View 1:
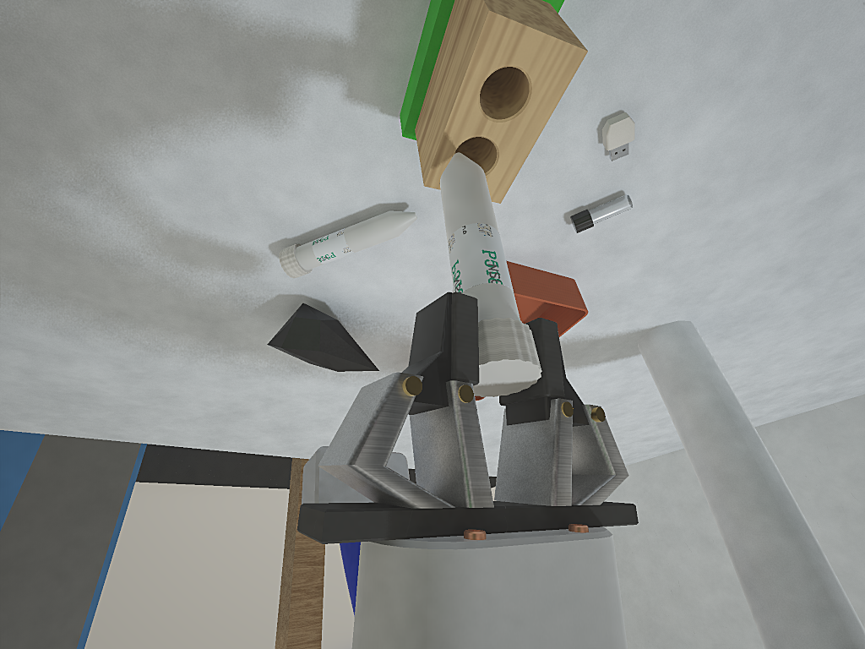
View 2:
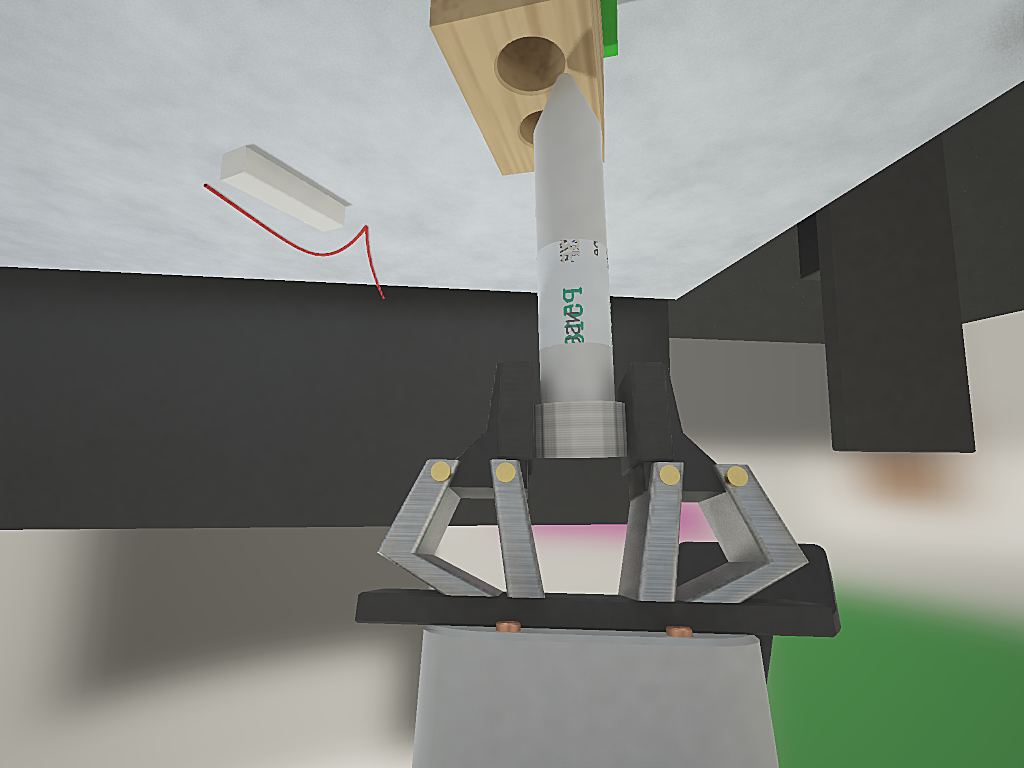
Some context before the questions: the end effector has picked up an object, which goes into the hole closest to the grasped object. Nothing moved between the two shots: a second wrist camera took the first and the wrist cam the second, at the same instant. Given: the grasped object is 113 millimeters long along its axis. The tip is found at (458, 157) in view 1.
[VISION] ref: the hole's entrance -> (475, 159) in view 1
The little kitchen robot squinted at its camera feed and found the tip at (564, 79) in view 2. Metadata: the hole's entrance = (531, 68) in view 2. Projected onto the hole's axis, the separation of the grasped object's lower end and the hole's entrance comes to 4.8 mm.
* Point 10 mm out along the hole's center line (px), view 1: (479, 171)
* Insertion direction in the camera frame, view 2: [0.01, -0.99, 0.12]
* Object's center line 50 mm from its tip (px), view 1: (472, 232)
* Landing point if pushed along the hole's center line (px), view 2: (564, 65)
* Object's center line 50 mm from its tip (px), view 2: (571, 234)
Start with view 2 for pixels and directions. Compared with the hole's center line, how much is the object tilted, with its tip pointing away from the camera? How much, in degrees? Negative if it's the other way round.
+1
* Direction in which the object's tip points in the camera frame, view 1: [-0.07, -0.82, 0.57]
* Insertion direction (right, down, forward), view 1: [-0.11, -0.82, 0.57]
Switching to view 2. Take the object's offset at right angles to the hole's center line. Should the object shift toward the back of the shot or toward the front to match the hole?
Toward the back
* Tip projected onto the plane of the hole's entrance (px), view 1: (456, 151)
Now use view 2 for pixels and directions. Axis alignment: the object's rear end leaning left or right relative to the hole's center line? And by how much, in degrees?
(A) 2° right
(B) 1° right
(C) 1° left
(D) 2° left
A
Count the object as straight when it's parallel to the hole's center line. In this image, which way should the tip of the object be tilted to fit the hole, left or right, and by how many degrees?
Right, 2 degrees
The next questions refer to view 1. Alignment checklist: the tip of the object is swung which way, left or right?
right
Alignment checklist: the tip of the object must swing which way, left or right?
left
